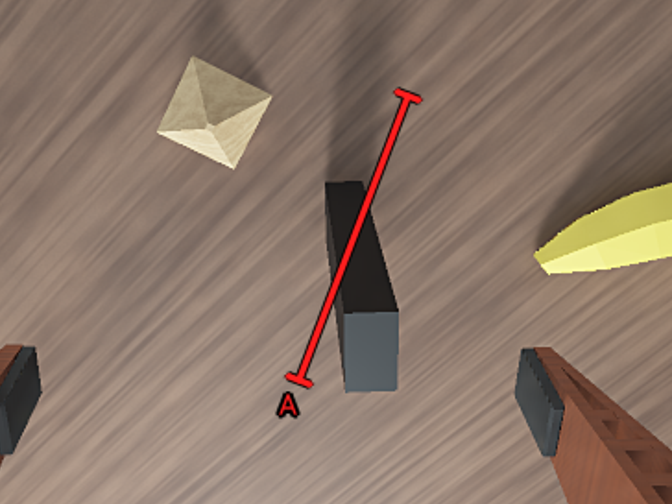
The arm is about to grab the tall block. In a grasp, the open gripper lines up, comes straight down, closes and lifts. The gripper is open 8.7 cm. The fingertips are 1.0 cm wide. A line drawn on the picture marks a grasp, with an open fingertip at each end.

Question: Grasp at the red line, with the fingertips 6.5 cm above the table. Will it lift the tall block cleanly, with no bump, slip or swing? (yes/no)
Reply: no
